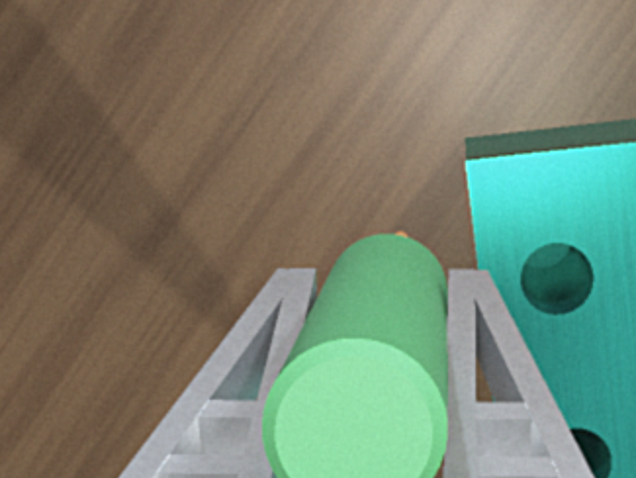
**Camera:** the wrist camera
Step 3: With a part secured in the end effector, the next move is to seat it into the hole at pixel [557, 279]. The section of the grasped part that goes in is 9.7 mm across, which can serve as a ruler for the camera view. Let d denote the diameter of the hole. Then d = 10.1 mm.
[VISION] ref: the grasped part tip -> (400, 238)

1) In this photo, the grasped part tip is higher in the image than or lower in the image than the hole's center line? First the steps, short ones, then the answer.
Leading end at (400, 238), hole at (557, 279)
Gap along the axis ≈ 8.6 mm
Pushed straight in, it lands at (403, 229)
Its miss has a component of 49.0 px toward the top of the picture
Scale that way ≈ 7.16 px/mm
Offset = 49.0 / 7.16 = 6.8 mm
Answer: higher
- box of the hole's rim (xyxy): [520, 242, 593, 314]
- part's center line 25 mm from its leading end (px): (393, 269)
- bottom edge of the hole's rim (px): (556, 314)
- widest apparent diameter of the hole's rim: 73 px
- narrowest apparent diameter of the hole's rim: 71 px
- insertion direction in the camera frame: [0.01, -0.15, 0.99]
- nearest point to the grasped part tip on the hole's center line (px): (561, 290)
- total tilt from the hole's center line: 1 degree
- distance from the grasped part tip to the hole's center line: 22.4 mm
